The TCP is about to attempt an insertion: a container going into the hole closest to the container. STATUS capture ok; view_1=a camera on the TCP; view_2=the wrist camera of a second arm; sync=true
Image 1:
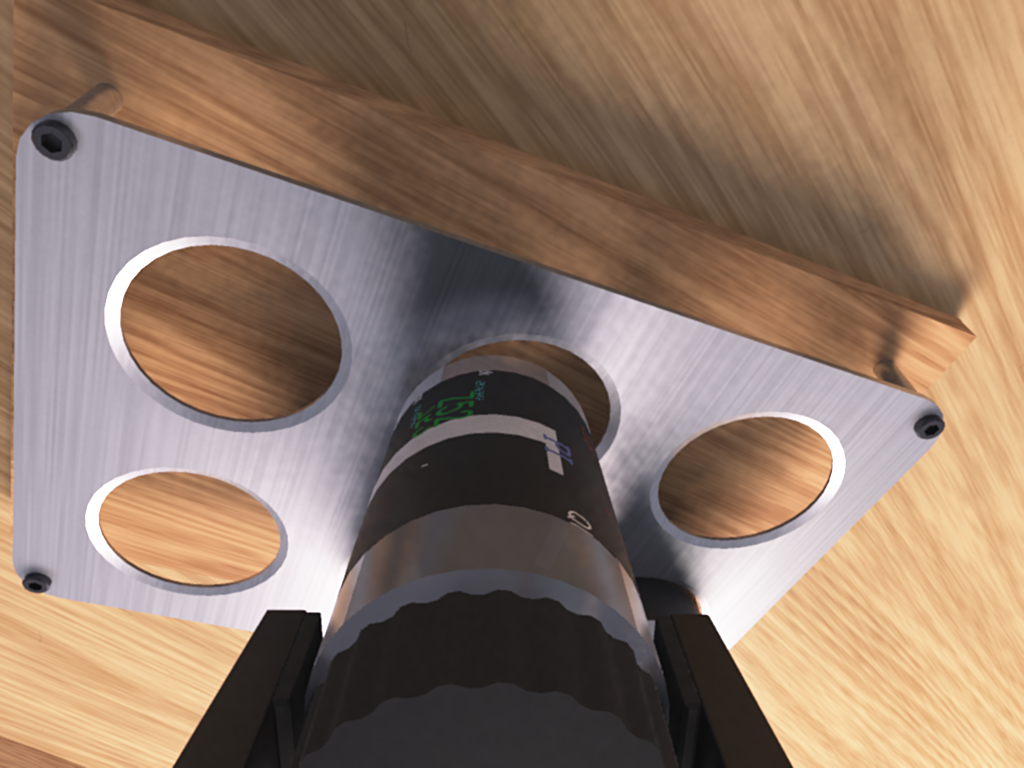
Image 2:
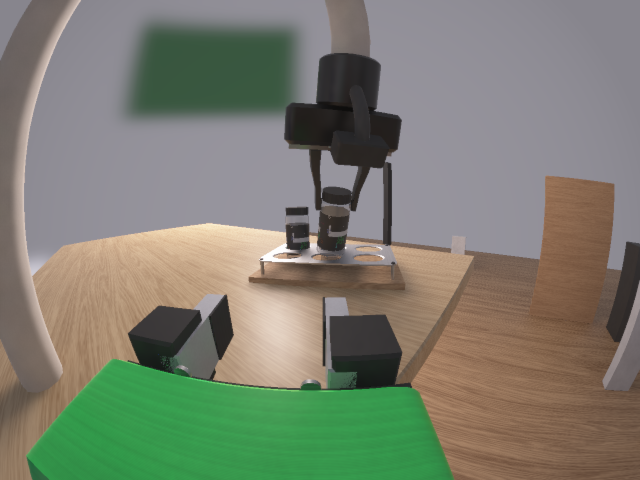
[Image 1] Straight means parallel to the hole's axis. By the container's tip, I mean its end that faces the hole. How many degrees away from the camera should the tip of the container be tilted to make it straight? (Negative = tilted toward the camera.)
-18.6°

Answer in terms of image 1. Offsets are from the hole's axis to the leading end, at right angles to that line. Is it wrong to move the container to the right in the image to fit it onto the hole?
No

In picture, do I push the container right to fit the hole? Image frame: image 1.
Yes

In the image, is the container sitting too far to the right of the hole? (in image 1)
No

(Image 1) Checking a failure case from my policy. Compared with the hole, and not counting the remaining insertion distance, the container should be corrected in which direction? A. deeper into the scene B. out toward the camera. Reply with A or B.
A
